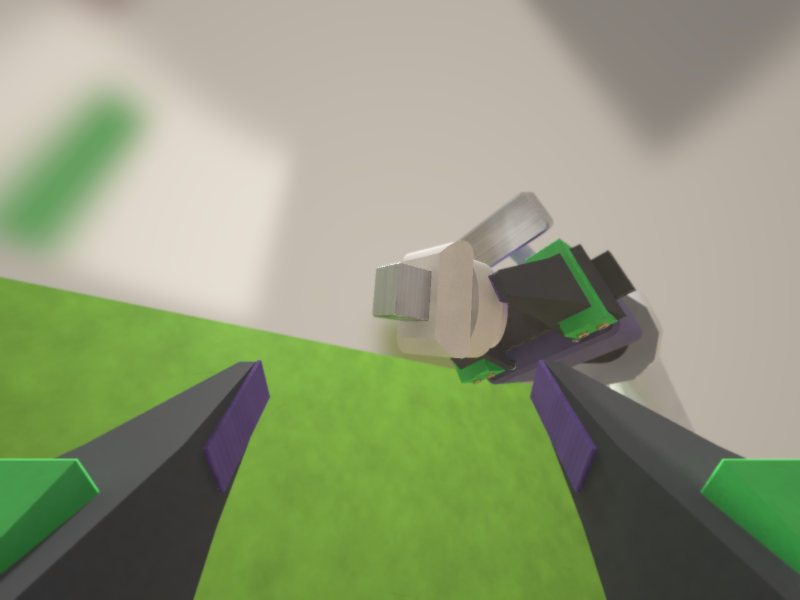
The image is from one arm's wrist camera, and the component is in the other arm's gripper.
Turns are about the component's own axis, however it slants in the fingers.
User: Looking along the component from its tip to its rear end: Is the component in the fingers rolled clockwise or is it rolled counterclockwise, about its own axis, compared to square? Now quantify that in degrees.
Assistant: Clockwise, 26.8 deg
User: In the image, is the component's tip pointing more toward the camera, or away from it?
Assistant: Toward
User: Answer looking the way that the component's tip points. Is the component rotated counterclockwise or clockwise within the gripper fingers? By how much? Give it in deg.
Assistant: Counterclockwise, 26.8 deg
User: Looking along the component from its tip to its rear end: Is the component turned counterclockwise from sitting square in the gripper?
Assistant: No
